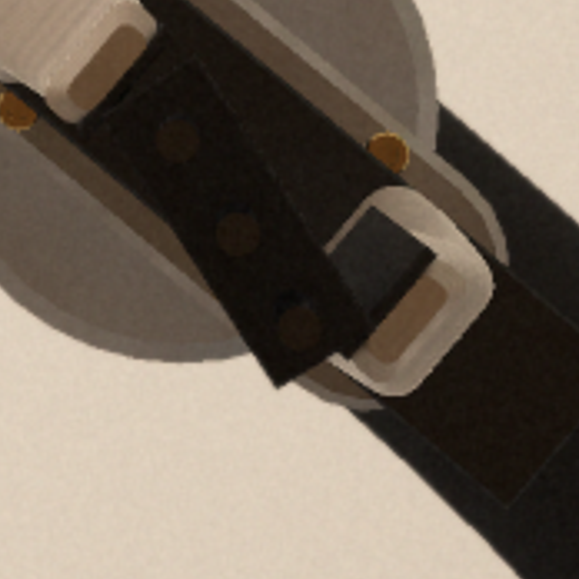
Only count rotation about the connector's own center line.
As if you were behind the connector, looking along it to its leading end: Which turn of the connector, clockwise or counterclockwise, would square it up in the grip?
Clockwise

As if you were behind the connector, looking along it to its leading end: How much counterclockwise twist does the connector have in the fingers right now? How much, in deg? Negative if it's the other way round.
+17

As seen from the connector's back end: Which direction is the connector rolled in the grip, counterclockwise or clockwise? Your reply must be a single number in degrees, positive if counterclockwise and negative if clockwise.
+17
